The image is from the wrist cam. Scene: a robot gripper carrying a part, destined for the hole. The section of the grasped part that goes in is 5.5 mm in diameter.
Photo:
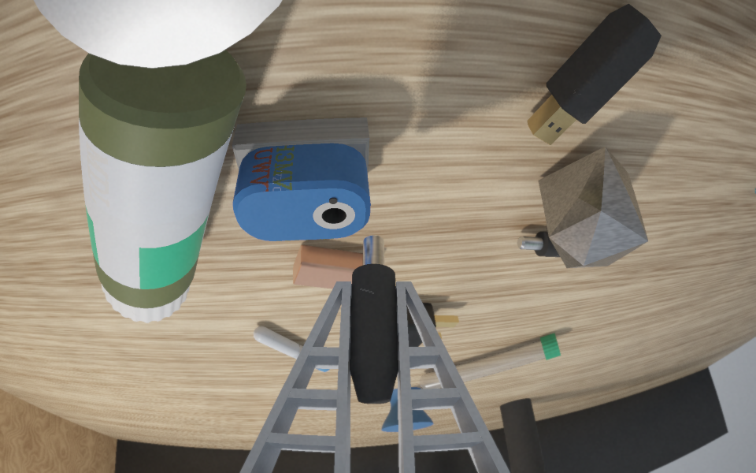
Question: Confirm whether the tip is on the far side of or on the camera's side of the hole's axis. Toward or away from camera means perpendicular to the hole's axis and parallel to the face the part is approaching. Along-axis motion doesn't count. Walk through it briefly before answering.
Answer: Tip at (373, 239), hole at (334, 215)
Gap along the axis ≈ 2.6 mm
Pushed straight in, it lands at (372, 231)
Its miss has a component of 18.0 px away from the camera
Scale that way ≈ 2.41 px/mm
Offset = 18.0 / 2.41 = 7.5 mm
So: Far side

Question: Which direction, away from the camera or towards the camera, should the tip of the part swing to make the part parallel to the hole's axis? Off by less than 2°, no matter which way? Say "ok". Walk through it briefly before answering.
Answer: If it were straight, the part would be seen about 54° from end-on
It's seen about 54° from end-on
Its rear end leans 54 - 54 = 0°
So: ok
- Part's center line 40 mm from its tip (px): (374, 391)
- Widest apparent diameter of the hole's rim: 25 px
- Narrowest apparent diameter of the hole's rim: 16 px
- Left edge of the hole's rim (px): (321, 216)
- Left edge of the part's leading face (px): (366, 239)
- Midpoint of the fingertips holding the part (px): (373, 287)
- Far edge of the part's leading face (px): (373, 243)
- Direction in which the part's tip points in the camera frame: [-0.01, -0.81, 0.59]
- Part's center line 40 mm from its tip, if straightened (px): (390, 390)
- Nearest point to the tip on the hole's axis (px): (334, 224)
